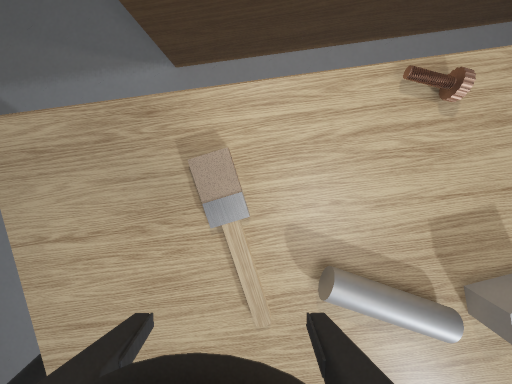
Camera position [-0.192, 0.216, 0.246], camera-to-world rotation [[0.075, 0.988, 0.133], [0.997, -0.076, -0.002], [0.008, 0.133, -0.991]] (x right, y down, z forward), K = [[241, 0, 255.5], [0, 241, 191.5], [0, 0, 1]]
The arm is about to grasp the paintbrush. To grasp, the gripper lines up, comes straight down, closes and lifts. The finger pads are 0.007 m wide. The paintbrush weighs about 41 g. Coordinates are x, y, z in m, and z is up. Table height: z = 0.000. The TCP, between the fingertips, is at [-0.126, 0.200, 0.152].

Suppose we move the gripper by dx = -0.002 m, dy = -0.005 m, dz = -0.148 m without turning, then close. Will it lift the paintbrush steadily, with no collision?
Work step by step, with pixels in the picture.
Open fingertips: [207, 223] and [270, 223]
Their height above the table: 0.004 m
Way in: clear.
The fingers overlap it by 0.009 m from their tips.
Width at the pads: 0.031 m
Once gripped, the pads press on it about 15° from head-on.
Weight: about 41 g
Center of mass: [232, 226], 0.008 m horizontally from the middle of where it's gripped
The pads can hold that.
Answer: Yes

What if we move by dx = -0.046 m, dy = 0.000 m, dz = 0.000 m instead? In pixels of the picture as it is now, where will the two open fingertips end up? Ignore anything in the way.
[138, 213] and [300, 213]
